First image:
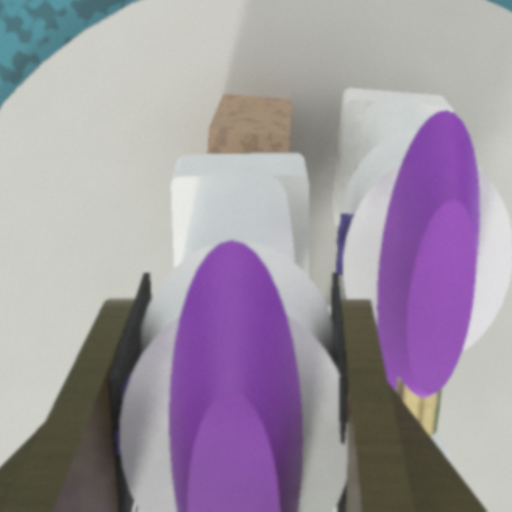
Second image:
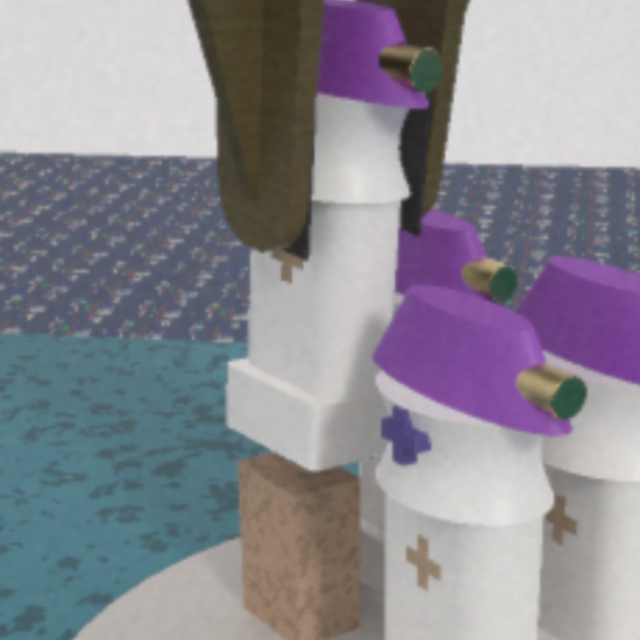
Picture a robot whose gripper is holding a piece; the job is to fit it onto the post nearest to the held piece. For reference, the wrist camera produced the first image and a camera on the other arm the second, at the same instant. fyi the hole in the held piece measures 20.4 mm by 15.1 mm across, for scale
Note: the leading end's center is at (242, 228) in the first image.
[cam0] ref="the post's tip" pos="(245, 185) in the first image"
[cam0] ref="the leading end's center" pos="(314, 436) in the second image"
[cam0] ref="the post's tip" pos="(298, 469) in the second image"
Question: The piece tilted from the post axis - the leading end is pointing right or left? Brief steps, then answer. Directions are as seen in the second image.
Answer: Leading end at (314, 436)
50 mm back along its center line: (327, 150)
If it were straight, that would be at (309, 150)
The difference has a component of 17.9 px right
At about 6.16 px/mm, that's 17.9 / 6.16 = 2.9 mm
Its back end leans asin(2.9 / 50) = 3° that way, so its leading end points left
So: Left
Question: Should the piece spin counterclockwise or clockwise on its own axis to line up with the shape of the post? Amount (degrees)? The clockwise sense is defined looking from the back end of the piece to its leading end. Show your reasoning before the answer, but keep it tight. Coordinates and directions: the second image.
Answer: Across its leading end, its midline runs from (266, 448) to (359, 425)
Matched to the post, that would run from (263, 446) to (362, 427)
So it's rolled about 5° counterclockwise
So: 5 degrees clockwise
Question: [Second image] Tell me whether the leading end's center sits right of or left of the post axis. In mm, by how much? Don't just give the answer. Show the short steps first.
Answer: Leading end at (314, 436), post at (298, 469)
Gap along the axis ≈ 8.0 mm
Pushed straight on, it lands at (314, 478)
Its miss has a component of 16.3 px right
Scale that way ≈ 5.56 px/mm
Offset = 16.3 / 5.56 = 2.9 mm
So: 2.9 mm right
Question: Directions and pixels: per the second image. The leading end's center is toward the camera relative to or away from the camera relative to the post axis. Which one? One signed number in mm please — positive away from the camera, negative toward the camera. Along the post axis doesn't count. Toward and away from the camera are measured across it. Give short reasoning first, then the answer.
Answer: The second image: leading end at (314, 436), post at (298, 469)
The first image: leading end at (242, 228), post at (245, 185)
Let g be the gap along the axis, d the offset away from the second image's camera, and s the offset to the right in the second image
s ≈ 2.9 mm
In the second image it looks 5.7 mm out along the axis: 0.92 g + 0.39 d = 5.7
In the first image it looks 7.1 mm out along the axis: 0.3 g - 0.86 d + 0.41 s = 7.1
Solving: g = 7.9 mm, d = -4.1 mm
So: -4.1
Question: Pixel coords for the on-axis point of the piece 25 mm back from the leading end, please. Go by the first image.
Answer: (240, 293)
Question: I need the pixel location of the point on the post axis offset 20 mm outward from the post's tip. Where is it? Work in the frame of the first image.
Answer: (237, 223)
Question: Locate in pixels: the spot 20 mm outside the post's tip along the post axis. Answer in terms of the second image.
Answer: (296, 364)
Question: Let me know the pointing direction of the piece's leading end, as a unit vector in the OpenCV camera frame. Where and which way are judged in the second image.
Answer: [-0.05, 0.90, 0.42]
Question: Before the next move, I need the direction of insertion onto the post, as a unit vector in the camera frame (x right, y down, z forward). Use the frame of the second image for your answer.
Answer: [0.01, 0.90, 0.43]
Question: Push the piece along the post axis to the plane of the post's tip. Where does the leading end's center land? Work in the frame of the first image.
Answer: (245, 212)
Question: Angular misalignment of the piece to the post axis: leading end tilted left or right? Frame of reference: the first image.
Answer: Left
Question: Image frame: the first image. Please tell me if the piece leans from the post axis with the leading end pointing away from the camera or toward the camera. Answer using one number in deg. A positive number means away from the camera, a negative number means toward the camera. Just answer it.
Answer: -1
